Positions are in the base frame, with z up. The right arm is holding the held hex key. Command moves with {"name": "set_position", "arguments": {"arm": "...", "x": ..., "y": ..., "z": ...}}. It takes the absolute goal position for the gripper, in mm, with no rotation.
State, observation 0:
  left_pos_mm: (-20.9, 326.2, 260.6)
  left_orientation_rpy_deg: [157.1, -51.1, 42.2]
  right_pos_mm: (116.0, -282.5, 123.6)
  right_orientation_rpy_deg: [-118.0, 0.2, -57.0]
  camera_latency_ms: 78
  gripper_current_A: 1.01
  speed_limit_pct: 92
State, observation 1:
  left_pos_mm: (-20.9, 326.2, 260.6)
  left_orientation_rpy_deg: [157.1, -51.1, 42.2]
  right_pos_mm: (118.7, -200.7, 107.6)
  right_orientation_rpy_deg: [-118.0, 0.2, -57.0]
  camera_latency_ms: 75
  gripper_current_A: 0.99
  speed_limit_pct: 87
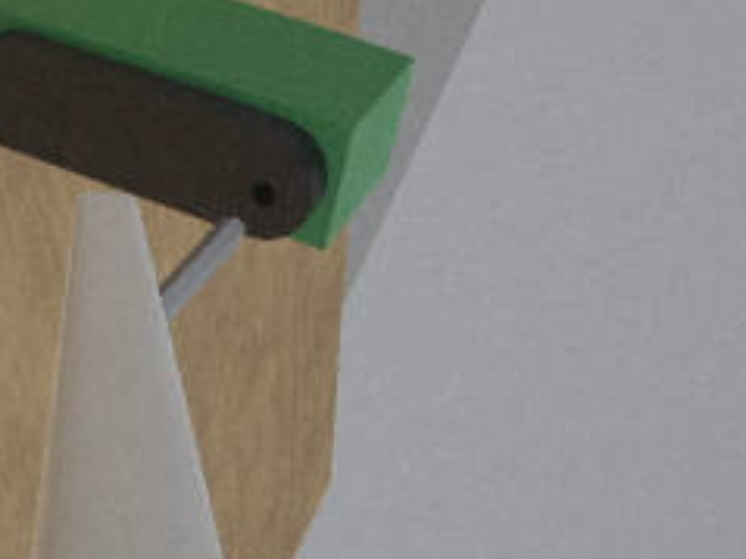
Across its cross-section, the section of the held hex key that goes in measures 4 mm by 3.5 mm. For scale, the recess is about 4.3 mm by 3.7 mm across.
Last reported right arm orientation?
[-118.0, 0.2, -57.0]
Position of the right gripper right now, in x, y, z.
(118.7, -200.7, 107.6)
